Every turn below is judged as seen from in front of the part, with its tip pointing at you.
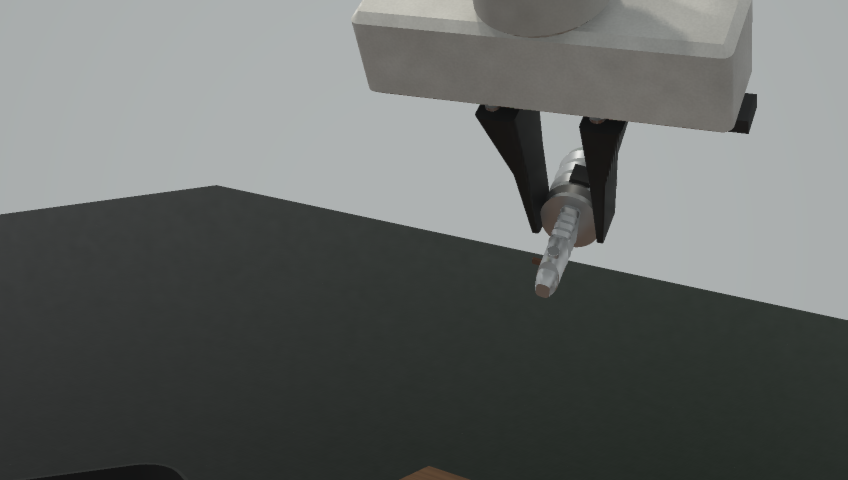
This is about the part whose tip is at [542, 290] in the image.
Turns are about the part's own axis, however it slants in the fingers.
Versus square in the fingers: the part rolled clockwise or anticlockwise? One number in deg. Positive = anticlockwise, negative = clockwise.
-11
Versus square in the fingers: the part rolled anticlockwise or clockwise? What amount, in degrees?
clockwise, 11°
